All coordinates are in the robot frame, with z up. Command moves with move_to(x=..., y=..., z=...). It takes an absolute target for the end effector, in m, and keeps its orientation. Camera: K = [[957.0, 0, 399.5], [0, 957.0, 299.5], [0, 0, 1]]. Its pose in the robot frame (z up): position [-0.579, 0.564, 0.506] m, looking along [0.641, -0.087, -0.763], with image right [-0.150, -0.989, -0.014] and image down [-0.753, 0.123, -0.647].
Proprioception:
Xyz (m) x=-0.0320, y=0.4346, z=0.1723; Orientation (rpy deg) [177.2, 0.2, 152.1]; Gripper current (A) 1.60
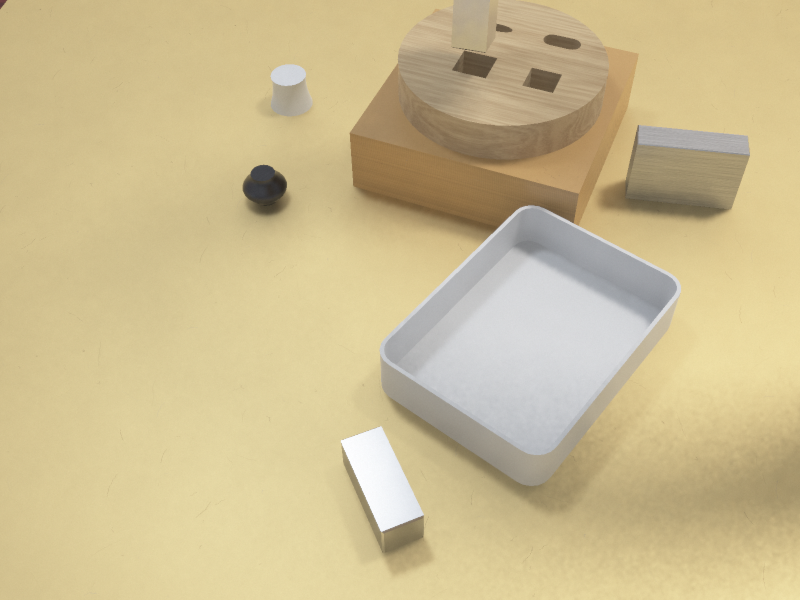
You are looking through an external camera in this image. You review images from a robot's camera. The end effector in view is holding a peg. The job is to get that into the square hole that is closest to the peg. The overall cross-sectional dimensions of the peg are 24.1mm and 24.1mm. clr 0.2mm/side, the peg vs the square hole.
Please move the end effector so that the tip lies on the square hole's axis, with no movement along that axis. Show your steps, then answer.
Now at x=-0.0320, y=0.4346, z=0.1723
Move by x=-0.0009, y=-0.0015, z=0.0000
x: -0.0320 - 0.0009 = -0.0329
y: 0.4346 - 0.0015 = 0.4331
z: 0.1723 + 0.0000 = 0.1723
Final answer: move_to(x=-0.0329, y=0.4331, z=0.1723)
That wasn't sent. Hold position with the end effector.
move_to(x=-0.0320, y=0.4346, z=0.1723)
